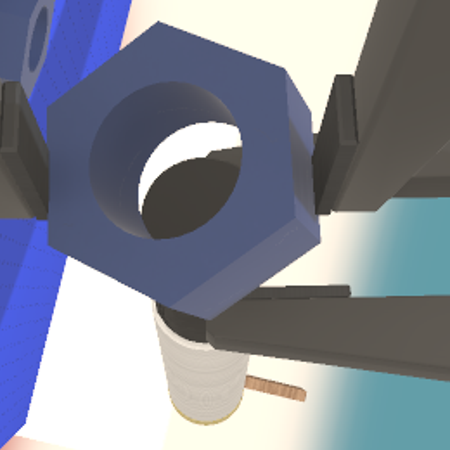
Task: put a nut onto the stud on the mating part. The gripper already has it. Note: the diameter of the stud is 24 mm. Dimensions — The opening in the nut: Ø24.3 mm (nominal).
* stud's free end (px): (204, 212)
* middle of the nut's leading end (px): (204, 190)
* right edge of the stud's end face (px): (264, 212)
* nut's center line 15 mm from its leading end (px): (175, 168)
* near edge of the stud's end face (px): (205, 269)
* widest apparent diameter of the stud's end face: 120 px
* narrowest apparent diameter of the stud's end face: 110 px
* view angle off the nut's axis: 22 degrees
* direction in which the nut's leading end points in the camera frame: [0.31, 0.18, 0.93]
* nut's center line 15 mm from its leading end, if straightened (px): (204, 150)
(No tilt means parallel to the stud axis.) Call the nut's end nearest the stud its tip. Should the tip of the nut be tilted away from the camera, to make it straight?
No
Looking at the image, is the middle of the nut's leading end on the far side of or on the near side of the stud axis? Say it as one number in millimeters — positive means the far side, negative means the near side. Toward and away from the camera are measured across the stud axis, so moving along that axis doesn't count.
-0.1
